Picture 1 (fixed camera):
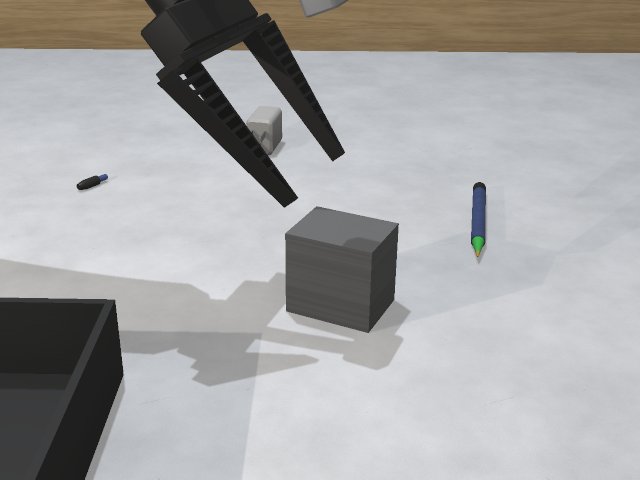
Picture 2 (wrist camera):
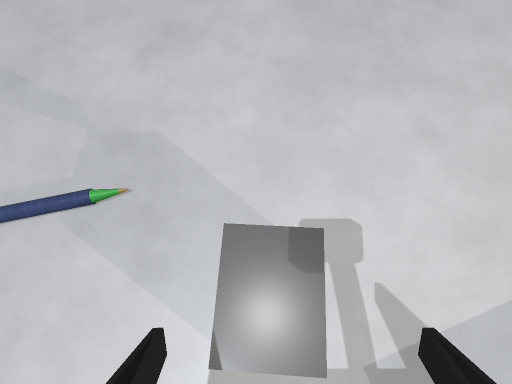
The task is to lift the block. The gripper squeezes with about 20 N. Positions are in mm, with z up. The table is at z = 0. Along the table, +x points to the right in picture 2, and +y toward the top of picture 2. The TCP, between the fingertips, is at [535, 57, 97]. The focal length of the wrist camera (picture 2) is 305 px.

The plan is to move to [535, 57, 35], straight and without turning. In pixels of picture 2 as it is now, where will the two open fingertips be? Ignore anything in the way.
[202, 332] and [362, 332]

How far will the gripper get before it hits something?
All the way

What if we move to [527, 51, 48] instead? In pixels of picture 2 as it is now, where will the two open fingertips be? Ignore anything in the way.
[180, 349] and [356, 349]

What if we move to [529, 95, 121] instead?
[136, 204] and [412, 200]
